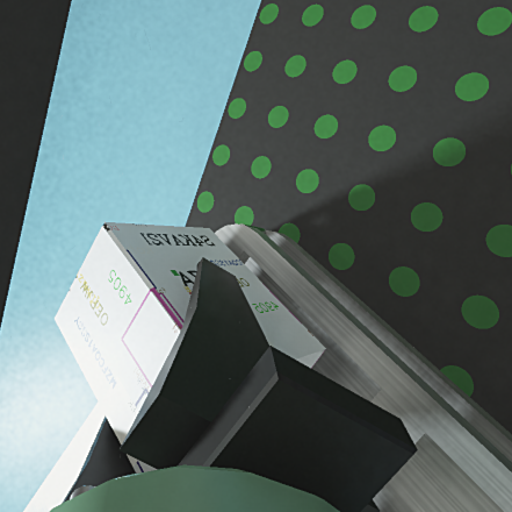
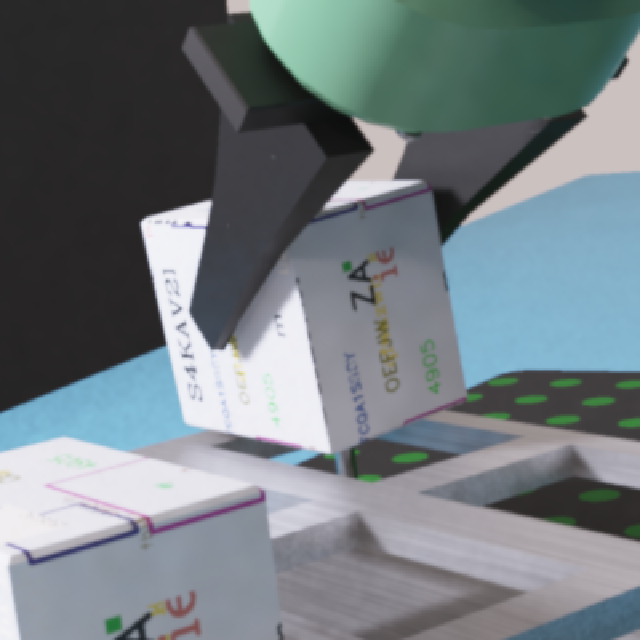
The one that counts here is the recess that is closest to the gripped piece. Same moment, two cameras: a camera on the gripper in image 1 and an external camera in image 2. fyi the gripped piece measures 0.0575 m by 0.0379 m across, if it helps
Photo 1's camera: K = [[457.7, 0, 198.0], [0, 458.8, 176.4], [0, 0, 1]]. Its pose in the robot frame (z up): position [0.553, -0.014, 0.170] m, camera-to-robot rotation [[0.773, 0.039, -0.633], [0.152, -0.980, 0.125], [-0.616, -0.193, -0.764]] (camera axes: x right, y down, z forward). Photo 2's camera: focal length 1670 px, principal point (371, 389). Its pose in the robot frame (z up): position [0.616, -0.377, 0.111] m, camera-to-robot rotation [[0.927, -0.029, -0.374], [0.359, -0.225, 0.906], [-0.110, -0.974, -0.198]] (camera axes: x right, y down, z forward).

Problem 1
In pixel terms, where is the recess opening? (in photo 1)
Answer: (268, 357)
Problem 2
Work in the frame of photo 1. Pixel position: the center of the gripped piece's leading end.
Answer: (234, 323)
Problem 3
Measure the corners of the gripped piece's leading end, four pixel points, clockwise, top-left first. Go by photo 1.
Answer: (211, 231), (323, 348), (260, 430), (166, 305)
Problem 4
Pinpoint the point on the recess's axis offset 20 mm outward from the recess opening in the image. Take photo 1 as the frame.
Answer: (234, 364)
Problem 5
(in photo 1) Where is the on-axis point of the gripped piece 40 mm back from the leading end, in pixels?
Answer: (147, 340)
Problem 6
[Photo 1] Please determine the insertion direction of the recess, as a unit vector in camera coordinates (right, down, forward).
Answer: [0.62, 0.19, 0.76]
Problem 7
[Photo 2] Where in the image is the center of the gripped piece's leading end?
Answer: (322, 414)
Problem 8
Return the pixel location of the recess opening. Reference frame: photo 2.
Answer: (361, 441)
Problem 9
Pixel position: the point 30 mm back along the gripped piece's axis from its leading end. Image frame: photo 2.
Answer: (297, 285)
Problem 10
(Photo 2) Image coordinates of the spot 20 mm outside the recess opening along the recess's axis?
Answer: (351, 351)
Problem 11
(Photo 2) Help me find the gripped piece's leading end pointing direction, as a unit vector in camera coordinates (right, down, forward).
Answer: [0.18, 0.95, 0.25]
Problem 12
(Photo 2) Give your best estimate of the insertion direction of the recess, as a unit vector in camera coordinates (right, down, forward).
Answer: [0.11, 0.97, 0.20]
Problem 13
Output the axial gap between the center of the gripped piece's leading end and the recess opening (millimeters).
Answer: 4.3 mm
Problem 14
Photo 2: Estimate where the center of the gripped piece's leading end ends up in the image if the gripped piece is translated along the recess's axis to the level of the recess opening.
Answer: (325, 433)
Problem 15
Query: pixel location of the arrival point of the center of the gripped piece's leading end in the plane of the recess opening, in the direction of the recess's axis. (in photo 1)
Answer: (240, 322)
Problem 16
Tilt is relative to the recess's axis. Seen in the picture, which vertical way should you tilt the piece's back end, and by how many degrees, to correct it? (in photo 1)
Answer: Up, 3.0°
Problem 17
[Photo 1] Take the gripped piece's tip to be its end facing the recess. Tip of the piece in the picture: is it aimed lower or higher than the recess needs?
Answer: higher
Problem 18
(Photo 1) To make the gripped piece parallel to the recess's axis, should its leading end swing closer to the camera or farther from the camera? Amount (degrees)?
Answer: farther, 4.1°
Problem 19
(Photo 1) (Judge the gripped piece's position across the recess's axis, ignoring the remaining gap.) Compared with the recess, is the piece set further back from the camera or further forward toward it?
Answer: Further back
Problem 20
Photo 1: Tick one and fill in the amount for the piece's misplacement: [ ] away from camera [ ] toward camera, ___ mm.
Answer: Away from camera, 8.4 mm
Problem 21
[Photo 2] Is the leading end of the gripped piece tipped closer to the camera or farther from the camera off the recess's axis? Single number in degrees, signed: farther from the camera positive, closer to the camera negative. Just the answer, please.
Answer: 2.8
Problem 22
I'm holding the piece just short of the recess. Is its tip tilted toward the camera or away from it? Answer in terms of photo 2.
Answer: Away from the camera.
